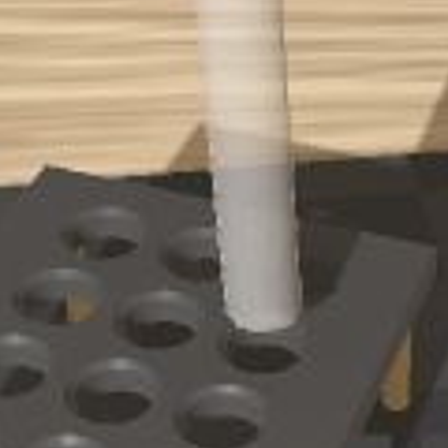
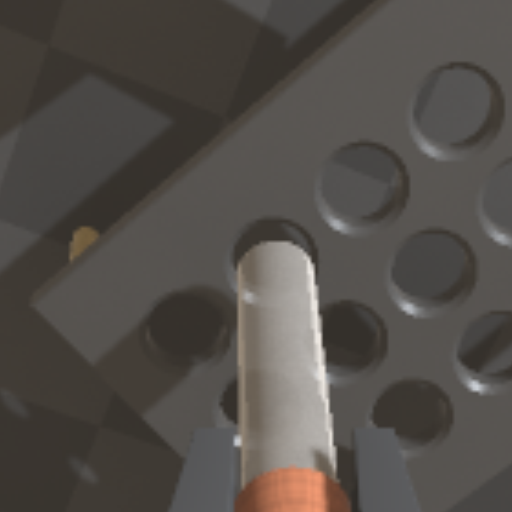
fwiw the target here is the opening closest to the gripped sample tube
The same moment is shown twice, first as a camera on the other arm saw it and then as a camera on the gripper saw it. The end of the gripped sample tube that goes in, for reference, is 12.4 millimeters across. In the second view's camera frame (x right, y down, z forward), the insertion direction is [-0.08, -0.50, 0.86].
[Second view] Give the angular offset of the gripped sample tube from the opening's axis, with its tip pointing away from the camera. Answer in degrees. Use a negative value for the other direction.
-6
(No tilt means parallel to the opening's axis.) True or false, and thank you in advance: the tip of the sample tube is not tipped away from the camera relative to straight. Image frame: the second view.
True
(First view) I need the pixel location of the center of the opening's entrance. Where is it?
(263, 343)
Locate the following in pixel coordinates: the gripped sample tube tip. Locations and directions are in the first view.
(264, 313)
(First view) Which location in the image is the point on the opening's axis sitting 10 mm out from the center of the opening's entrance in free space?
(260, 296)
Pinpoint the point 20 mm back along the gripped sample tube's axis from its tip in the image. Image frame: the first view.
(255, 204)
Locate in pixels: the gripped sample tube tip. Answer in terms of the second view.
(275, 273)
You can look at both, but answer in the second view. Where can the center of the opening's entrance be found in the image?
(271, 263)
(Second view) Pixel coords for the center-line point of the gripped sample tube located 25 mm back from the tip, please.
(280, 352)
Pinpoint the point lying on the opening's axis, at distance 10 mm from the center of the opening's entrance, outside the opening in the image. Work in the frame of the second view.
(276, 284)
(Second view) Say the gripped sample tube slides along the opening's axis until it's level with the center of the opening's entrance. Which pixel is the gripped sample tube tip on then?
(272, 258)
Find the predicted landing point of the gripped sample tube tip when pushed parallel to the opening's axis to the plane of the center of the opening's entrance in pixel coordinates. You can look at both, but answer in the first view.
(265, 346)
